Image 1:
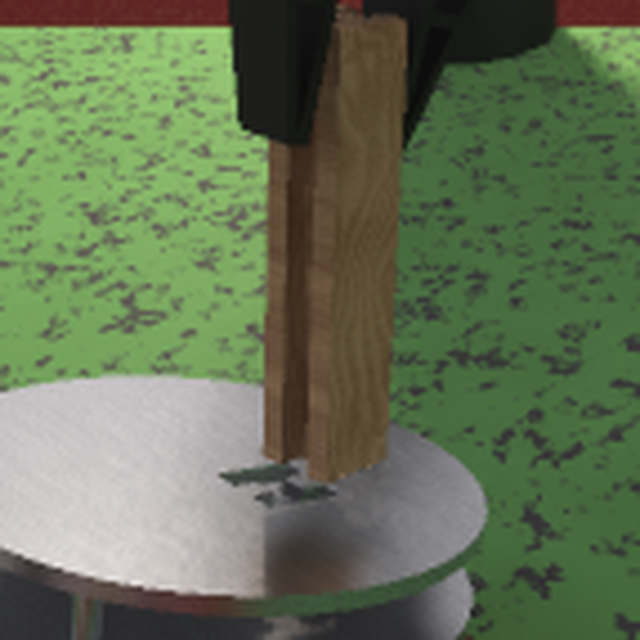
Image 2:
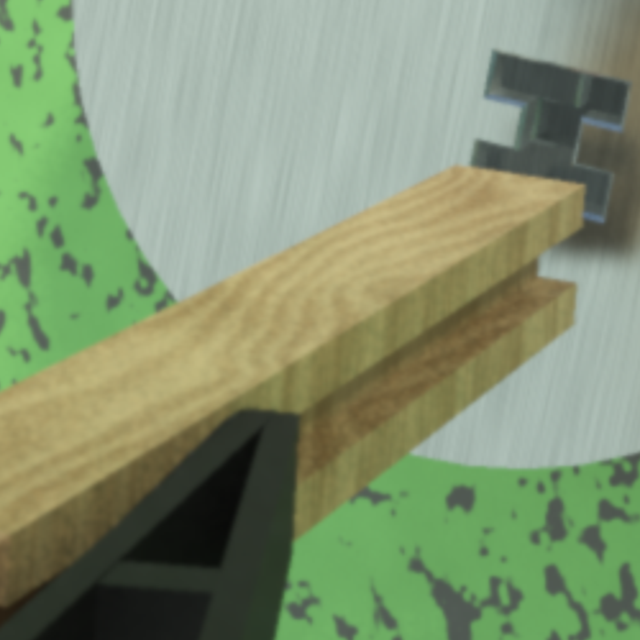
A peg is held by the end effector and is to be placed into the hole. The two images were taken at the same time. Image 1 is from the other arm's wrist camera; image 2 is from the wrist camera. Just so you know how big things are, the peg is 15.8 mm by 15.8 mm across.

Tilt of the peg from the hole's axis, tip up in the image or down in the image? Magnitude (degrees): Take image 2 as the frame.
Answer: Down, 1°
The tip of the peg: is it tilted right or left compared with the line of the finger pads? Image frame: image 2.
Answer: Right
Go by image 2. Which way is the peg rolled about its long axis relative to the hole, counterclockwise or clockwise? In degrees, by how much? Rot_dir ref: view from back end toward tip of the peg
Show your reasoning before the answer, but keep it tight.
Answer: Across its tip, its midline runs from (512, 305) to (522, 179)
Matched to the hole, that would run from (505, 303) to (529, 180)
So it's rolled about 7° counterclockwise
Answer: Counterclockwise, 7°
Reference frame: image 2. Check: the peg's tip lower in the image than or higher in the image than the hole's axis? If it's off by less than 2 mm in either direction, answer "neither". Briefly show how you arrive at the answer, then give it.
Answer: Tip at (517, 242), hole at (548, 135)
Gap along the axis ≈ 8.1 mm
Pushed straight in, it lands at (546, 217)
Its miss has a component of 82.6 px down in the image
Scale that way ≈ 8.43 px/mm
Offset = 82.6 / 8.43 = 9.8 mm
Answer: Lower
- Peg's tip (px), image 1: (324, 460)
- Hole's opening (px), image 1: (280, 484)
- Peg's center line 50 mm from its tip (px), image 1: (333, 189)
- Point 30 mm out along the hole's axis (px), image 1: (298, 328)
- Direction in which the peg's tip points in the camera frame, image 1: [-0.07, 0.91, 0.41]
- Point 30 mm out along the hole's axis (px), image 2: (427, 222)
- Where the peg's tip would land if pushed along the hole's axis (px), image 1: (319, 501)
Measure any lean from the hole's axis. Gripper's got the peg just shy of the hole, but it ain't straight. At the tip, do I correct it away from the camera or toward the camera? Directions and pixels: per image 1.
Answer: Toward
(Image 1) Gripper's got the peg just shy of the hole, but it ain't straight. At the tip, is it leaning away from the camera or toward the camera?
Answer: Away
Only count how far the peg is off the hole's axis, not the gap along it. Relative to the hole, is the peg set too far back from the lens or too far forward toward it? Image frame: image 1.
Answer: Too far forward toward the lens, 6.3 mm.
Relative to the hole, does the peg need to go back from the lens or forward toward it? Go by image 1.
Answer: Back from the lens, 6.3 mm.
